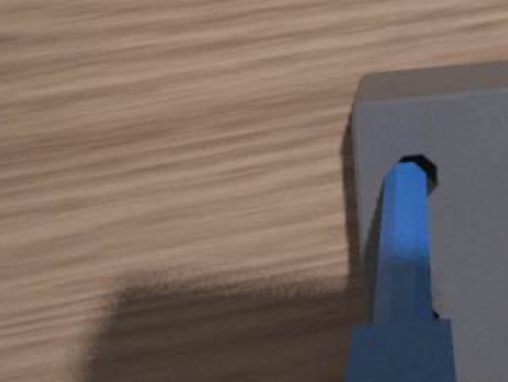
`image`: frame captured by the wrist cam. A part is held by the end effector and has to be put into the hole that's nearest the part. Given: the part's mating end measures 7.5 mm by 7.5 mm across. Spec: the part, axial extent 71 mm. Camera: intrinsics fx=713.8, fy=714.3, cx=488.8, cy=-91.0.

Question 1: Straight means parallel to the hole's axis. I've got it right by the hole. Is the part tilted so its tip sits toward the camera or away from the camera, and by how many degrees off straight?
Tip toward the camera, 3°
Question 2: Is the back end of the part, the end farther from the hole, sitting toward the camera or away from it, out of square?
Away from it
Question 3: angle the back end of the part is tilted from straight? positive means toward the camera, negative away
-3°
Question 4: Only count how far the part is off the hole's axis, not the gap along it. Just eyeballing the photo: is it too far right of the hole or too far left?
It's too far left.
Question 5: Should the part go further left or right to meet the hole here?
right
